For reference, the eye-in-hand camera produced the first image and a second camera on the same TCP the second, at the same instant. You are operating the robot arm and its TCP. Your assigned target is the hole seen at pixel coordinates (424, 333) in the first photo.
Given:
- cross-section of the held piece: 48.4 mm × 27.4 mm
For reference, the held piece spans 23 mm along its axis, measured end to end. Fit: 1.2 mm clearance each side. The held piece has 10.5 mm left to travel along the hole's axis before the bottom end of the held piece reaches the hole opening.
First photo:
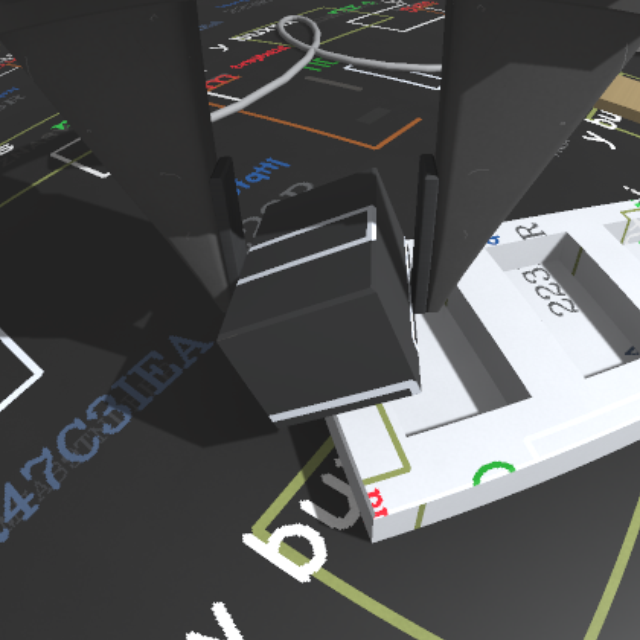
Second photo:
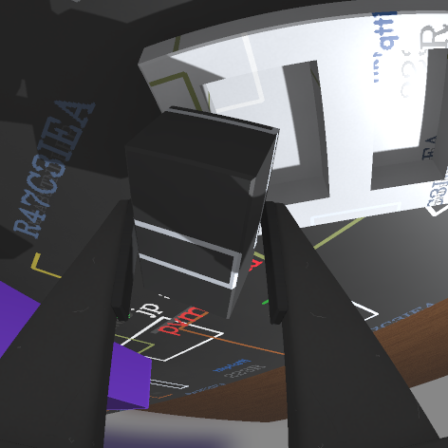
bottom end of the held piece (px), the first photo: (353, 329)
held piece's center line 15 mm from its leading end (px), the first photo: (324, 272)
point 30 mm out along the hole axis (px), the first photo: (437, 228)
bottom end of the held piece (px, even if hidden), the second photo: (218, 192)
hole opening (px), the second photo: (276, 147)
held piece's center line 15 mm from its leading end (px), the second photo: (197, 225)
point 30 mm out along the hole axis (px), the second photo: (293, 228)
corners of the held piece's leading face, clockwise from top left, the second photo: (175, 107), (277, 129), (250, 261), (177, 237)
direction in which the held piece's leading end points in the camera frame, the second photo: [0.39, -0.70, 0.60]
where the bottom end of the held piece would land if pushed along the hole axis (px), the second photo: (217, 168)
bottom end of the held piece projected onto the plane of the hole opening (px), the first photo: (353, 361)
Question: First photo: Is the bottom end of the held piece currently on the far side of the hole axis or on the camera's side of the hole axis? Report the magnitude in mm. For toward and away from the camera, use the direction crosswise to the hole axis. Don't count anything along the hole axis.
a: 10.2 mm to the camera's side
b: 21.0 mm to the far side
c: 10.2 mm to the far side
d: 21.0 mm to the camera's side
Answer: a
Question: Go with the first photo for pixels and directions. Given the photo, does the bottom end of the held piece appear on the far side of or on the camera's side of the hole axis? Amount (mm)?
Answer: 10.2 mm to the camera's side
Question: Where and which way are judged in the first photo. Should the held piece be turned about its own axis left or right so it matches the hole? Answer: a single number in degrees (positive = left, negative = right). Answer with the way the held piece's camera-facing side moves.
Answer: -19
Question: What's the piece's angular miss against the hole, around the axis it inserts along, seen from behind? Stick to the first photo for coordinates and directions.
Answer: 19 degrees clockwise
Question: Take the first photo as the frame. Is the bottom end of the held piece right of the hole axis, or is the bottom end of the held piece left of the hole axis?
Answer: left
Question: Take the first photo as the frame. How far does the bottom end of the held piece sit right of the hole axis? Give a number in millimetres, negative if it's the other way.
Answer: -15.9
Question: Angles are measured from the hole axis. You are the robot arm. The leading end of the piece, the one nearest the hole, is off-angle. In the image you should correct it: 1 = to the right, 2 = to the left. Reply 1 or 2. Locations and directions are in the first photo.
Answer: 2
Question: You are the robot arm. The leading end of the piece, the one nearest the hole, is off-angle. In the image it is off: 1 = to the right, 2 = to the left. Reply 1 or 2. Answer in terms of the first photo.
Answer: 1
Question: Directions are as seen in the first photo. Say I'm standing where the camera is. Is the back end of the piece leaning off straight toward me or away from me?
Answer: Away
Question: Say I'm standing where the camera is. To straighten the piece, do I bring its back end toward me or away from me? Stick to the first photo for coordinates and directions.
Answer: Toward
